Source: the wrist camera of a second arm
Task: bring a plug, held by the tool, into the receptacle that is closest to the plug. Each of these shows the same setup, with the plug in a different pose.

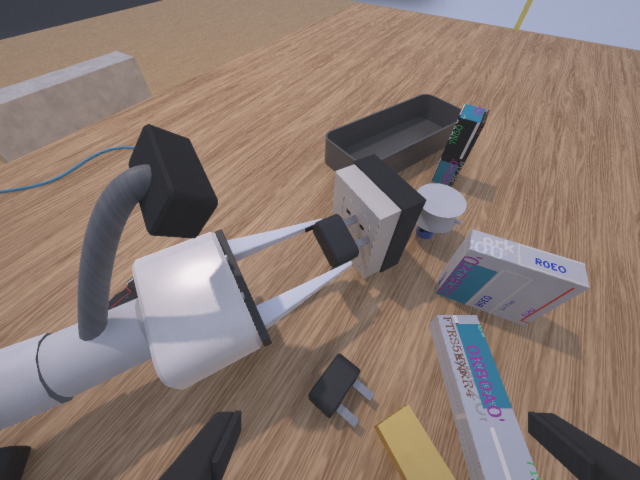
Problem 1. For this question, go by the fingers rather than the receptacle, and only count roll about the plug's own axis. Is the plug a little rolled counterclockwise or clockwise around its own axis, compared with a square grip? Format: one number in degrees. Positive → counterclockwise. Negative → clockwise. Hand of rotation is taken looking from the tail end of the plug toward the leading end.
-16
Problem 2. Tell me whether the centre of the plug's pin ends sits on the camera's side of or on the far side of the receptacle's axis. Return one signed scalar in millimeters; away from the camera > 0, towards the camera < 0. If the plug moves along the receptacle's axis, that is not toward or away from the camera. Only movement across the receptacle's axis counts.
-7.0

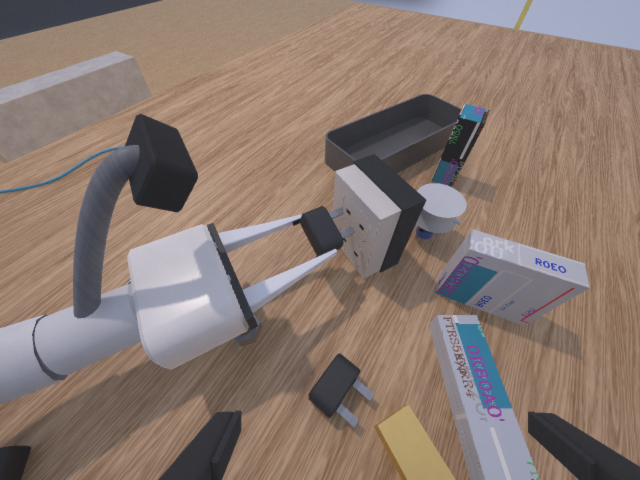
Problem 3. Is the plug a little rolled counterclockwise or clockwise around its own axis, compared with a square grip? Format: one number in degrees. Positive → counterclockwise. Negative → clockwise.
-19
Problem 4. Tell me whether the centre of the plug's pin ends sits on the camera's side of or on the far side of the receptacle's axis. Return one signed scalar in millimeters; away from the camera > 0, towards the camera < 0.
5.5

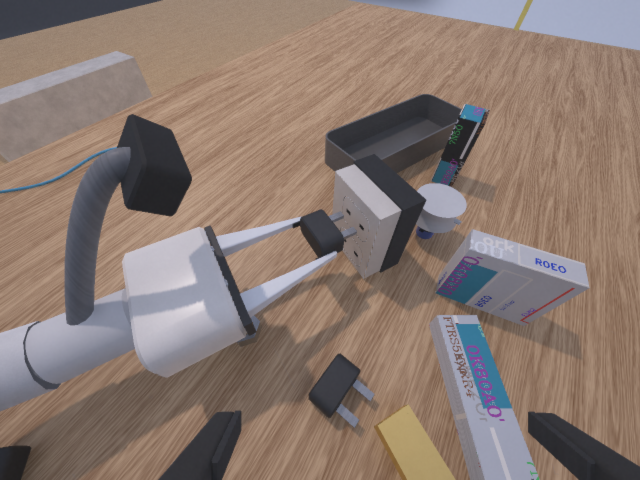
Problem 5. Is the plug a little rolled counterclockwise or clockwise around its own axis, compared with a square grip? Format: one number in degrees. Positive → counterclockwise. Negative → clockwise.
0
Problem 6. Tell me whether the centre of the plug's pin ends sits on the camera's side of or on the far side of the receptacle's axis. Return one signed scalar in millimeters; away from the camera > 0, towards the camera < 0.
0.0

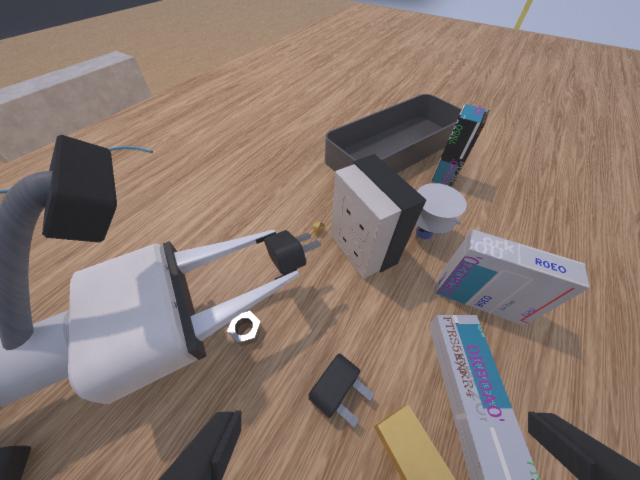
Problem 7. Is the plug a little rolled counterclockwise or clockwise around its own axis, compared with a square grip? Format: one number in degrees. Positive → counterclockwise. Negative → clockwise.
29
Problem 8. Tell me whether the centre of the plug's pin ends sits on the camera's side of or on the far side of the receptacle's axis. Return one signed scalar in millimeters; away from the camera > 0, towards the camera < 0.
2.1
